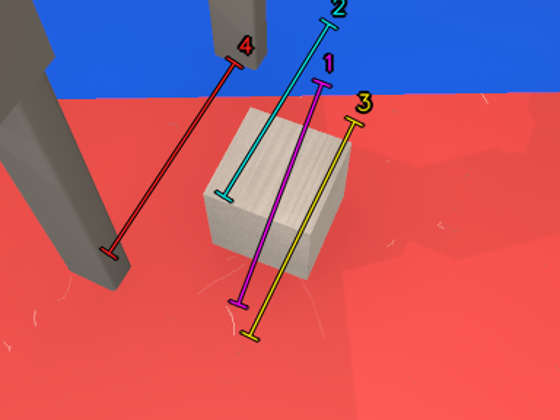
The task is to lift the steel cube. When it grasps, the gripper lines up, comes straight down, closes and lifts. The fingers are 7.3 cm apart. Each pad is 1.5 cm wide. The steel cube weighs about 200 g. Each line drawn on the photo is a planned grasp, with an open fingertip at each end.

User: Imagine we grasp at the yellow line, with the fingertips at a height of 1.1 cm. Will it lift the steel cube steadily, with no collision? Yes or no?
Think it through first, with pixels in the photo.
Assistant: Open fingertips: (249, 336) and (354, 121)
Way in: clear.
The fingers overlap it by 1.9 cm from their tips.
Width at the pads: 2.9 cm
Once gripped, the pads press on it head-on.
Weight: about 200 g
Center of mass: (279, 195), 1.1 cm horizontally from the middle of where it's gripped
The pads can hold that.
Answer: Yes
